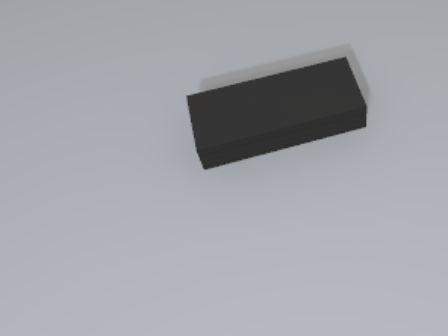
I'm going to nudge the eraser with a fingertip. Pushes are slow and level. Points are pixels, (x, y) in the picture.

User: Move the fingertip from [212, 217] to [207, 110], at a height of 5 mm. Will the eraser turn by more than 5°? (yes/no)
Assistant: yes
